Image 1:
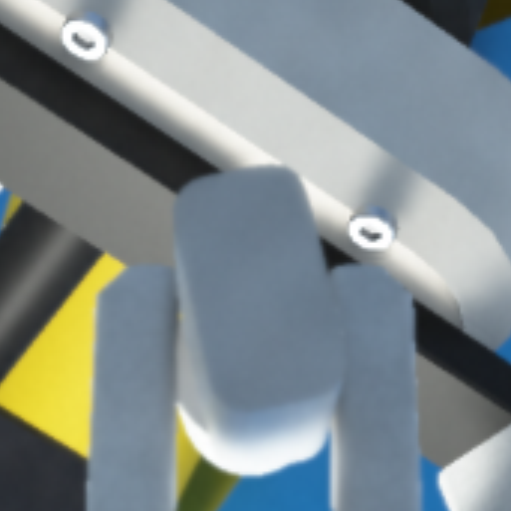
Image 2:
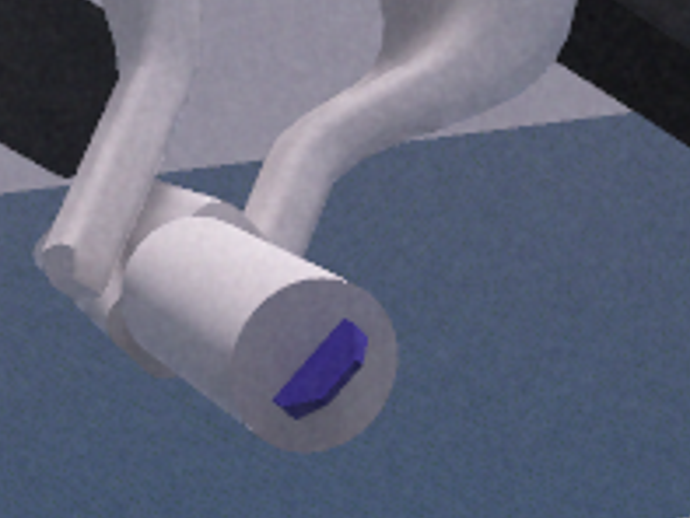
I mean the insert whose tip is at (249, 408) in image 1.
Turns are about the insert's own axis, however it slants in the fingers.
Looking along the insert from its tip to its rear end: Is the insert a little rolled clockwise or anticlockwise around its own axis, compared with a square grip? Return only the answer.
Clockwise

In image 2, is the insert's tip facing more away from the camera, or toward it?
Toward

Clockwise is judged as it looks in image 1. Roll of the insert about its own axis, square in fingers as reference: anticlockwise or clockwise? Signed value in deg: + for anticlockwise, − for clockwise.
+13

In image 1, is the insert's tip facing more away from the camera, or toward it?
Away

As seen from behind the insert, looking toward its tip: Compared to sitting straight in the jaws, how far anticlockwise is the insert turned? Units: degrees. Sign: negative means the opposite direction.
+13

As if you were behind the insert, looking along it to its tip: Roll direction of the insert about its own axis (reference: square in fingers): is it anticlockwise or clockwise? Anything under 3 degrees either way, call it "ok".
Anticlockwise
